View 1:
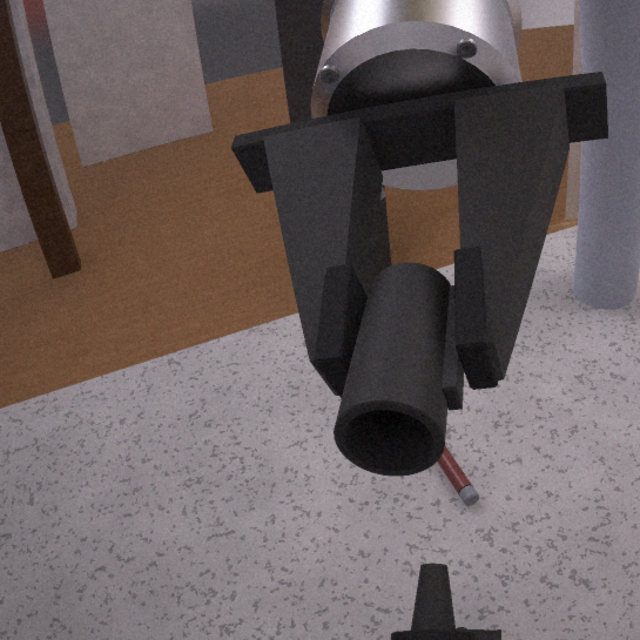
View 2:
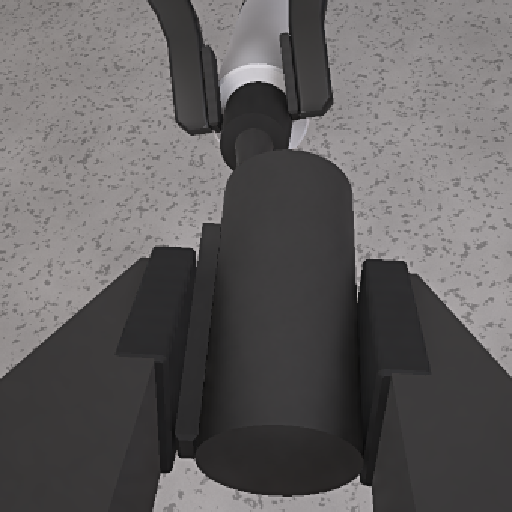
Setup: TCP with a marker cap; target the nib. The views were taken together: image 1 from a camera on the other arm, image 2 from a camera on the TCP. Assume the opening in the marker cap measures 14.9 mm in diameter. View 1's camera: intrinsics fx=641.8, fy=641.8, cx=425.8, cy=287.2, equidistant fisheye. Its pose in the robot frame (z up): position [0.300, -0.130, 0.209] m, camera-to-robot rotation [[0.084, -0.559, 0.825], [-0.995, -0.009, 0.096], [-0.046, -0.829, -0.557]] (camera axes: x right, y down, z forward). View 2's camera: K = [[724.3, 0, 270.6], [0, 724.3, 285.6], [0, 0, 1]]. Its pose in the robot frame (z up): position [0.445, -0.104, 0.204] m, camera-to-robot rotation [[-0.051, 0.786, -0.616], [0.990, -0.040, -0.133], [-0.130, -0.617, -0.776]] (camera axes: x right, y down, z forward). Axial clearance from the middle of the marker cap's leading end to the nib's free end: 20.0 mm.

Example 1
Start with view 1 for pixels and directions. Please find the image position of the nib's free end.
(434, 566)
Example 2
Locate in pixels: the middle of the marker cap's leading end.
(388, 442)
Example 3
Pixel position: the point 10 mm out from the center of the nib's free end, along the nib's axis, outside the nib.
(434, 506)
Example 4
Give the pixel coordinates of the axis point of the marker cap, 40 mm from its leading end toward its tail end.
(411, 302)
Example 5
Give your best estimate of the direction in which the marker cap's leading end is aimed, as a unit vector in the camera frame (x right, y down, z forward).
[-0.07, 0.56, -0.83]
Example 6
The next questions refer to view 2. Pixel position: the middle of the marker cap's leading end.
(288, 196)
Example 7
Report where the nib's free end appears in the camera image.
(250, 170)
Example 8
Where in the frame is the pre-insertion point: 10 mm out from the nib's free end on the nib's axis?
(246, 196)
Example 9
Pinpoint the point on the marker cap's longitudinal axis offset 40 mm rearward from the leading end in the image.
(279, 454)
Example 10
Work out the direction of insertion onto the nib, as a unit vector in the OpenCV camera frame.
[0.04, -0.54, 0.84]
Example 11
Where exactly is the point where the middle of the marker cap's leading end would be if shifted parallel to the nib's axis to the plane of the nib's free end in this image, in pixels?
(290, 144)
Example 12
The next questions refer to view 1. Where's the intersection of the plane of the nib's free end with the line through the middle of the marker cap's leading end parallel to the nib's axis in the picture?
(383, 560)
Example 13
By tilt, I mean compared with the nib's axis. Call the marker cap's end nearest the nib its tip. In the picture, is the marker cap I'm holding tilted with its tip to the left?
Yes
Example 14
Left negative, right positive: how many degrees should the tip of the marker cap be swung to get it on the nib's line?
4.0°
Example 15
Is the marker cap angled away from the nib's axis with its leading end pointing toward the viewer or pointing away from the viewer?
Toward
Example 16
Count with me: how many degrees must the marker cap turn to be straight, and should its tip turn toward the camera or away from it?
19.0 degrees, away from the camera.
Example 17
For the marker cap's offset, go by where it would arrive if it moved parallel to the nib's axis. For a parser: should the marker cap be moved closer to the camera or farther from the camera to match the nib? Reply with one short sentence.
It should be moved farther from the camera.
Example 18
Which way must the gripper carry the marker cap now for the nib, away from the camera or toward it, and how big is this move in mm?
Away from the camera, 3 mm.
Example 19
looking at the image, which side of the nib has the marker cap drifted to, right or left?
left
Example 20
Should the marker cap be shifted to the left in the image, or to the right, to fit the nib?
It should be shifted to the right.
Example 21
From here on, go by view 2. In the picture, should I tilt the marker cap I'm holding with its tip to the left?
No
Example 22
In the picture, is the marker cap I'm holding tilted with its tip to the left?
Yes
